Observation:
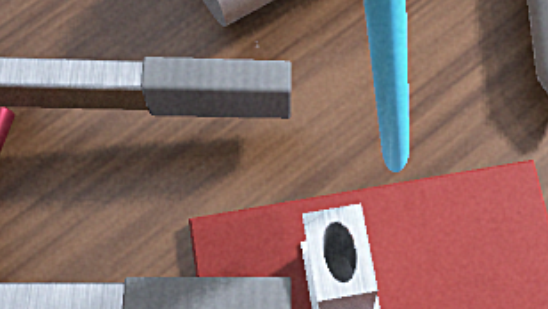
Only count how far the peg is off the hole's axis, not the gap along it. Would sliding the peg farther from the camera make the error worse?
Yes
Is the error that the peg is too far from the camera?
Yes
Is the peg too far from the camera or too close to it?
Too far from the camera, by 24.5 mm.
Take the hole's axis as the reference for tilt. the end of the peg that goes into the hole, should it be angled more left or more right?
left
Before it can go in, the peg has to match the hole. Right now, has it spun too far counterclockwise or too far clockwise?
clockwise
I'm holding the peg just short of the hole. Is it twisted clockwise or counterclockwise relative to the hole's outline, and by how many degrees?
Clockwise, 11 degrees.
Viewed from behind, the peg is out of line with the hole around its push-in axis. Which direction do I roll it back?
Counterclockwise
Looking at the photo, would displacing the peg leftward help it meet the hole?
Yes
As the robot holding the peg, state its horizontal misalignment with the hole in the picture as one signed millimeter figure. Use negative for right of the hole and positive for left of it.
-10.0 mm
